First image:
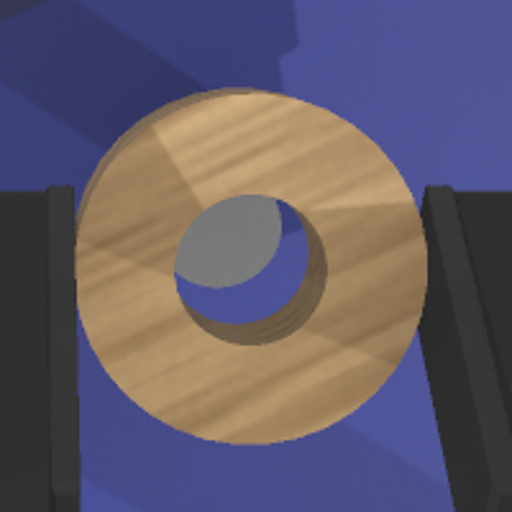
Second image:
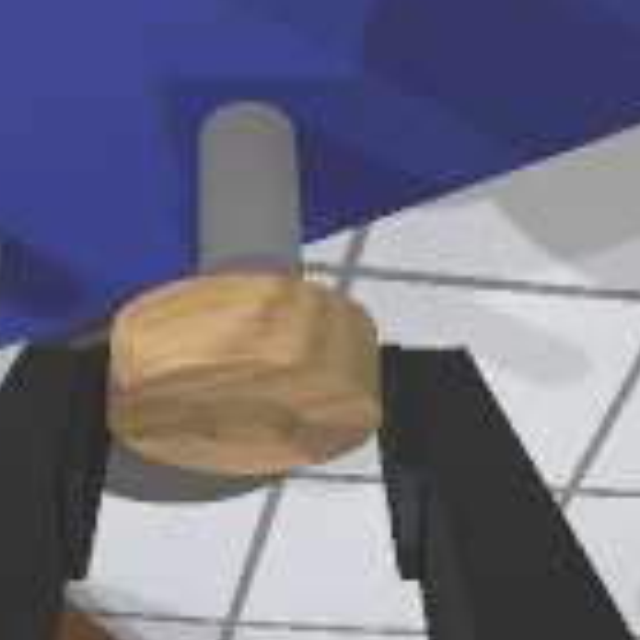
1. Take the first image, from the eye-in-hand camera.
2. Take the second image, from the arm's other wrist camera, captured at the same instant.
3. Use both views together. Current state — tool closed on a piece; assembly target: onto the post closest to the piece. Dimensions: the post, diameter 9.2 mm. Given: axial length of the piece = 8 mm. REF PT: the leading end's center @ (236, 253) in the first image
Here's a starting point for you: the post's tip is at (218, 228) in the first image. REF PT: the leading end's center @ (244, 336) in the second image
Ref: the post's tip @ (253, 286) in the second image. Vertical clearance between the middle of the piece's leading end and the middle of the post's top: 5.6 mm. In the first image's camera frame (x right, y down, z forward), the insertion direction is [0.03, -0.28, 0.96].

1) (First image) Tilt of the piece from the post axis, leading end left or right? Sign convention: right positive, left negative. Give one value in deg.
-4
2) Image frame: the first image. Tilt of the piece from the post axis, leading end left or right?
left
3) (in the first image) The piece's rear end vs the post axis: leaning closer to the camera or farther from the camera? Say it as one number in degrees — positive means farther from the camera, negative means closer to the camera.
-12
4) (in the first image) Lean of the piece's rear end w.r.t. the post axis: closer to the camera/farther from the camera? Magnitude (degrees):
12° closer
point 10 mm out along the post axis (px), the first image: (228, 278)
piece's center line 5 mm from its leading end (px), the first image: (245, 263)
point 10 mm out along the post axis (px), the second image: (256, 373)
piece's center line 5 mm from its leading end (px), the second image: (244, 388)
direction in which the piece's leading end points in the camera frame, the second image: [0.00, -0.80, 0.60]
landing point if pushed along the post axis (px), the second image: (242, 288)
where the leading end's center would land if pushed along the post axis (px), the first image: (230, 226)
